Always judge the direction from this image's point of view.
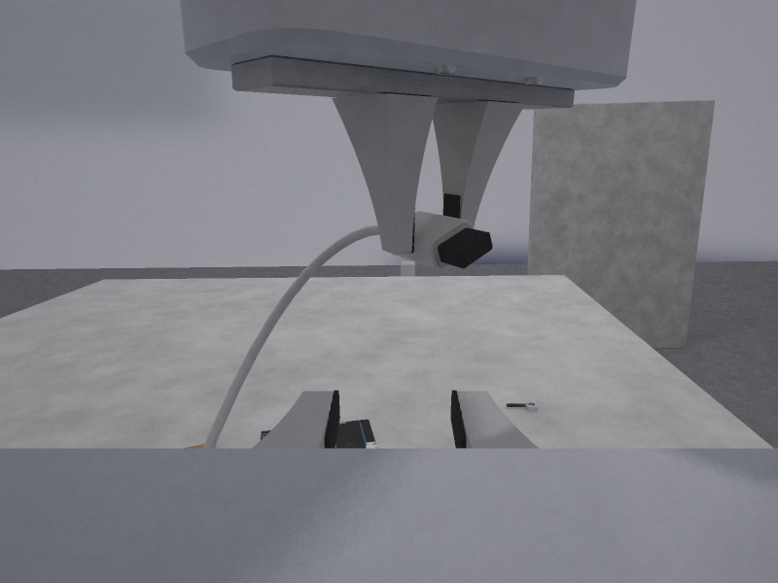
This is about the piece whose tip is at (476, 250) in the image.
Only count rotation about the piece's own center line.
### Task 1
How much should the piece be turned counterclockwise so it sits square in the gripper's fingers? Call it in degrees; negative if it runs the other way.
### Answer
-21
